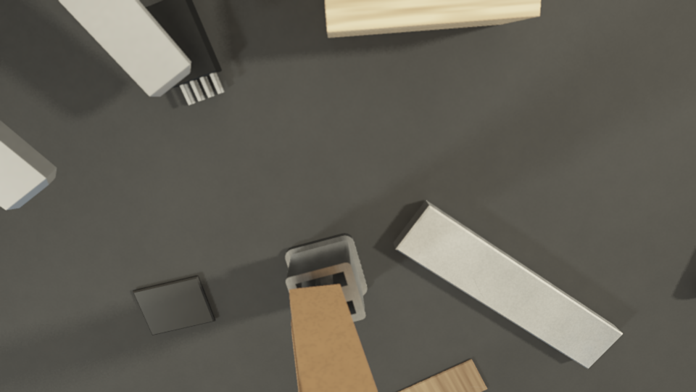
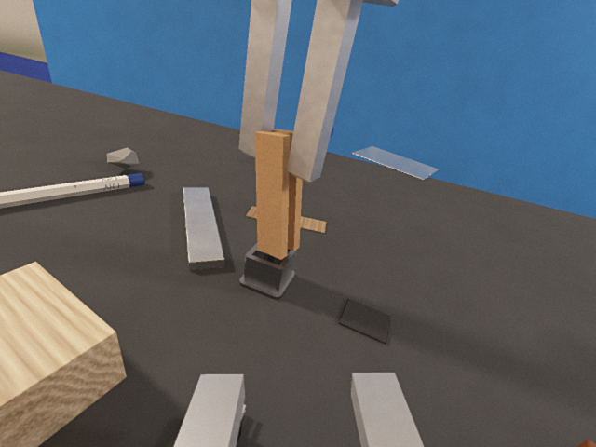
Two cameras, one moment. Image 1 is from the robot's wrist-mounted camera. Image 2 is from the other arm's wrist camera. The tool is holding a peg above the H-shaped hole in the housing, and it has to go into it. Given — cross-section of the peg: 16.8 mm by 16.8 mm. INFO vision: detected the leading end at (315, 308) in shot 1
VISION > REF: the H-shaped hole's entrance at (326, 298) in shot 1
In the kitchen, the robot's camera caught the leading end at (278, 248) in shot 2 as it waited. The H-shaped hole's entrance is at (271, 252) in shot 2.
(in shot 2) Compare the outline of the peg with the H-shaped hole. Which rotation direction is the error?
Clockwise
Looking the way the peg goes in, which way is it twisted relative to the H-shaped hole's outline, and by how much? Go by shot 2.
Clockwise, 15°
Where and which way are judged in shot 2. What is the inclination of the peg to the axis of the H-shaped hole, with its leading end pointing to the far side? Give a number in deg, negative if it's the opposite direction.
-6
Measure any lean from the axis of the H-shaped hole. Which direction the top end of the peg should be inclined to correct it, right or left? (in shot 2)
It should be inclined to the right.
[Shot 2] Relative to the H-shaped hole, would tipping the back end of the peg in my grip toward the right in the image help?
Yes
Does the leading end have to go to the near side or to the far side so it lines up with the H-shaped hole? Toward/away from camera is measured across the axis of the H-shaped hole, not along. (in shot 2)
far side
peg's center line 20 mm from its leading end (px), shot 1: (324, 346)
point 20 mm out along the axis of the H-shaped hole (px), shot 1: (325, 334)
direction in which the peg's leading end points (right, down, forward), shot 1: [-0.19, -0.31, 0.93]
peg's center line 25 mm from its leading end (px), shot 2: (279, 207)
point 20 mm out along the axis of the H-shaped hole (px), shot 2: (275, 222)
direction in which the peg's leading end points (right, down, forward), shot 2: [-0.04, 0.90, 0.43]
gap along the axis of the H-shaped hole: 4.1 mm
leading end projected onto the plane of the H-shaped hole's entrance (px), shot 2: (277, 254)
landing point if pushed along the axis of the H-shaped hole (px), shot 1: (316, 302)
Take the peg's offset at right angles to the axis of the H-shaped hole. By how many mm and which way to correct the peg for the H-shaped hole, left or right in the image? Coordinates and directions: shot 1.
3.5 mm right
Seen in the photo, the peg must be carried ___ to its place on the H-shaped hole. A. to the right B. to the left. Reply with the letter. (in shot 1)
A
